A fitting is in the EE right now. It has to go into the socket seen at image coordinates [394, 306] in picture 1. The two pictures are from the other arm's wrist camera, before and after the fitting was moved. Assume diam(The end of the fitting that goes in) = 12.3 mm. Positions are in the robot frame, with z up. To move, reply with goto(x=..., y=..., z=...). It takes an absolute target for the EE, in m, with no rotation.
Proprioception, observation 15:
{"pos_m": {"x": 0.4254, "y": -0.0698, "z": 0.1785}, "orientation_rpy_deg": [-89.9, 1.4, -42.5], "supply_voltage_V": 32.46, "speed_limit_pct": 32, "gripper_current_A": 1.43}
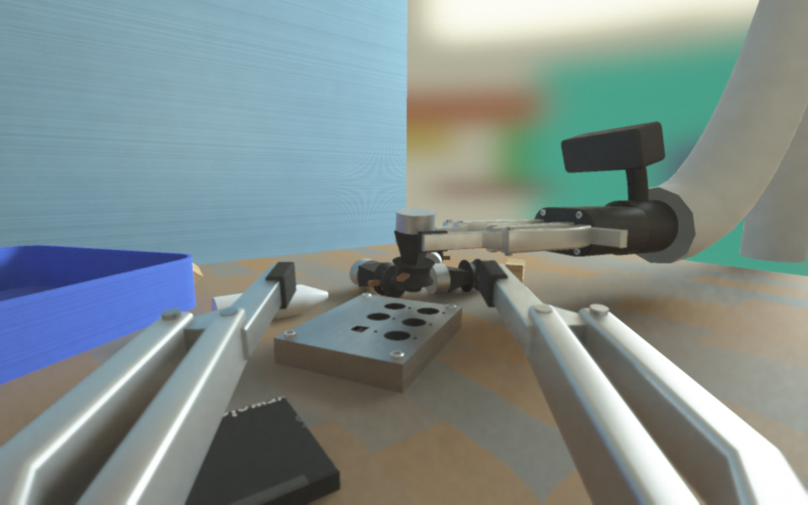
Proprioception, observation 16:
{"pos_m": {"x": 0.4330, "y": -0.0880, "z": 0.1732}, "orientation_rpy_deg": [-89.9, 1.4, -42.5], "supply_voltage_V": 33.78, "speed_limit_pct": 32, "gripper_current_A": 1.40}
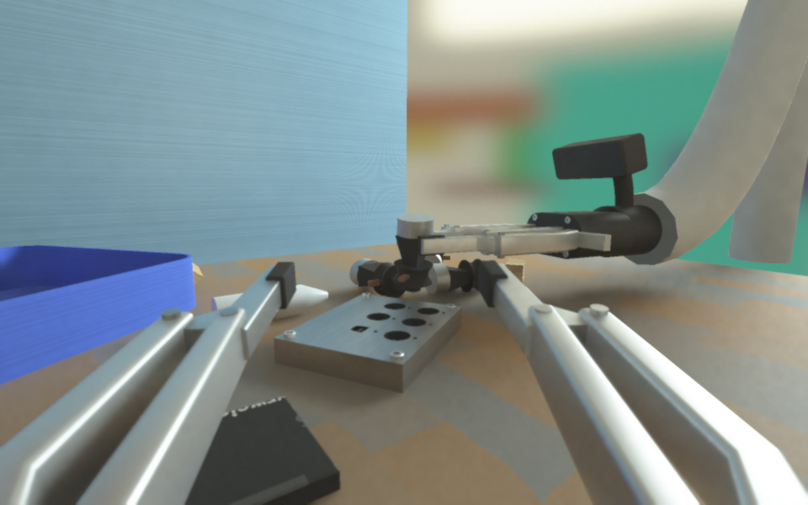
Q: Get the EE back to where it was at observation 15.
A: goto(x=0.4254, y=-0.0698, z=0.1785)

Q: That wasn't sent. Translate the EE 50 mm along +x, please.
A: goto(x=0.4830, y=-0.0880, z=0.1732)
